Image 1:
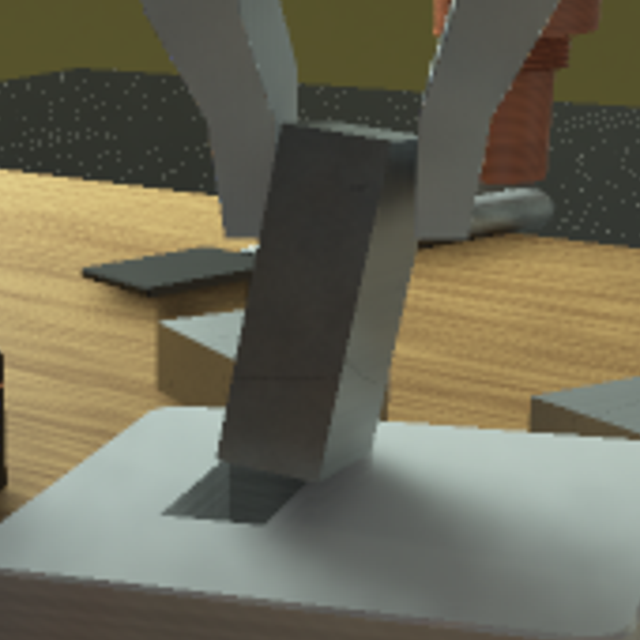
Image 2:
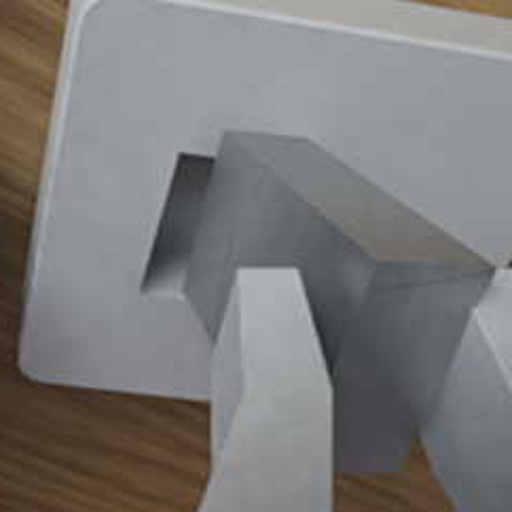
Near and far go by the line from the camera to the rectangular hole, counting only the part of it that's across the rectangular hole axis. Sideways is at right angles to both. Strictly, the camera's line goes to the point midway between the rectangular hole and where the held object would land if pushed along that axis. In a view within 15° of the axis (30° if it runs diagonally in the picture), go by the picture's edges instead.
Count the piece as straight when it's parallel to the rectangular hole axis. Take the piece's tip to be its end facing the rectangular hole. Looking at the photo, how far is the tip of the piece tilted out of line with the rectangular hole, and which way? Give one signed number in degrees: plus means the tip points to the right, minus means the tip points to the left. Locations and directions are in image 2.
-11°
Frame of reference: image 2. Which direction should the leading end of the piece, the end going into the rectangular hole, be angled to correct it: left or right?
right
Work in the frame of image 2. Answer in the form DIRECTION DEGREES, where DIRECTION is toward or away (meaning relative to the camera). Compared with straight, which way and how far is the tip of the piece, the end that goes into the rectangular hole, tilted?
away 3
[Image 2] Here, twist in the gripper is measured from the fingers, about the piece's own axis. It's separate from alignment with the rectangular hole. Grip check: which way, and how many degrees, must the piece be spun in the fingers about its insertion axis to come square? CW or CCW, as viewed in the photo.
CCW 8°
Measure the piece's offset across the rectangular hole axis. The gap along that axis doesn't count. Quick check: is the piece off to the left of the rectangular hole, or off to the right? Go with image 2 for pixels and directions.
It's off to the right.
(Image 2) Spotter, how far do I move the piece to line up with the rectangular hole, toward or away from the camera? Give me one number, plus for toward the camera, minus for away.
-2.4 mm
